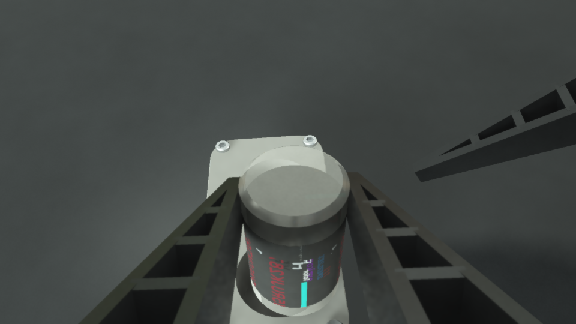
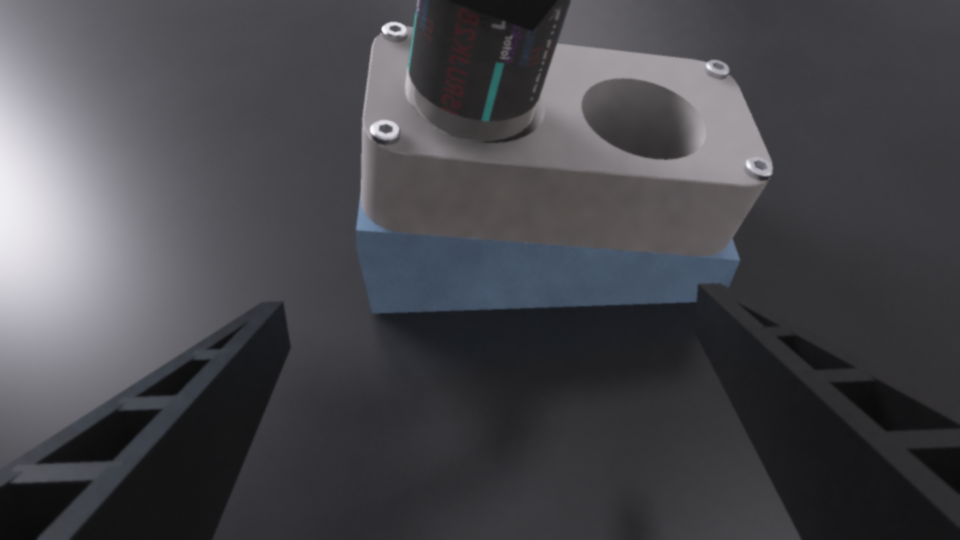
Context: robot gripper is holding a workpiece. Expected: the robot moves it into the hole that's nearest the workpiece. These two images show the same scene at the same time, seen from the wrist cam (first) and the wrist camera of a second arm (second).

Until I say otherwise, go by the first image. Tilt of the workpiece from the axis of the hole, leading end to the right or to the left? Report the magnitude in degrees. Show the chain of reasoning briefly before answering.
Leading end at (294, 277)
50 mm back along its center line: (294, 178)
If it were straight, that would be at (291, 185)
The difference has a component of 3.6 px to the right
At about 3.72 px/mm, that's 3.6 / 3.72 = 1.0 mm
Its back end leans asin(1.0 / 50) = 1° that way, so its leading end points to the left
Answer: 1 deg left
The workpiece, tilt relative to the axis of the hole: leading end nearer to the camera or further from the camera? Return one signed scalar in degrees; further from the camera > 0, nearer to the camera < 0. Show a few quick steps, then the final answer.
If it were straight, the workpiece would be seen about 28° from end-on
It's seen about 31° from end-on
Its back end leans 31 - 28 = 3° further from the camera, so its leading end points nearer to the camera
Answer: -3
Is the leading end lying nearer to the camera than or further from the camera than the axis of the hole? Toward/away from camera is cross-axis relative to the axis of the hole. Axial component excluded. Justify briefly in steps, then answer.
The first image: leading end at (294, 277), hole at (280, 274)
The second image: leading end at (469, 103), hole at (480, 99)
Let g be the gap along the axis, d the offset away from the first image's camera, and s the offset to the right in the first image
s ≈ 5.2 mm
In the first image it looks -1.7 mm out along the axis: 0.48 g + 0.87 d - 0.03 s = -1.7
In the second image it looks -1.2 mm out along the axis: 0.81 g + 0.08 d - 0.58 s = -1.2
Solving: g = 2.6 mm, d = -3.2 mm
Answer: Nearer
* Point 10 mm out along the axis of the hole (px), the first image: (278, 259)
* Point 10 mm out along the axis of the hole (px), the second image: (486, 64)
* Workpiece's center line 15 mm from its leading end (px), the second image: (482, 47)
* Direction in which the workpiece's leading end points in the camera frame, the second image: [-0.20, 0.61, 0.76]
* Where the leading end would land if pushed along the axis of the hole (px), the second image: (467, 111)
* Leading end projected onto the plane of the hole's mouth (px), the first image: (295, 281)
